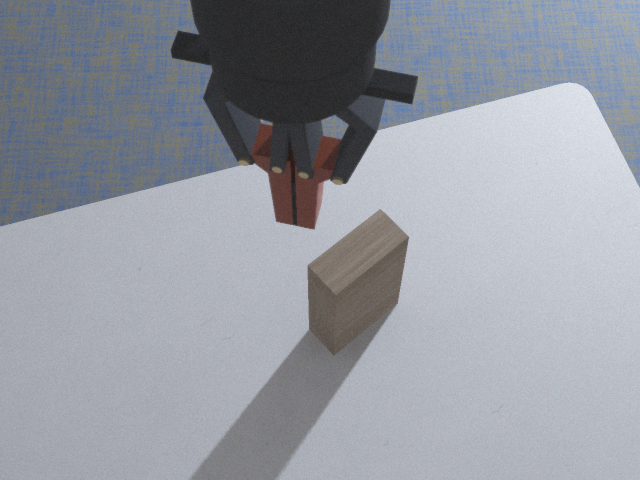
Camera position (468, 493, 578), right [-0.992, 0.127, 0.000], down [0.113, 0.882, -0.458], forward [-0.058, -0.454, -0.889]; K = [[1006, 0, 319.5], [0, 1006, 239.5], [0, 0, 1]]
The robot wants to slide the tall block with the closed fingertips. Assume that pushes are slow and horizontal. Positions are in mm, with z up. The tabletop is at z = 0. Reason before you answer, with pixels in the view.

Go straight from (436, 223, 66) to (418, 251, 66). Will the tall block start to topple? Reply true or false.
Center of mass: (356, 285)
Path: (315, 229) to (353, 268)
The push is 66 mm up, and the edge of the base is 12 mm past the center of mass.
Tipping takes table friction over about 0.2, and most tables have more.
Answer: true
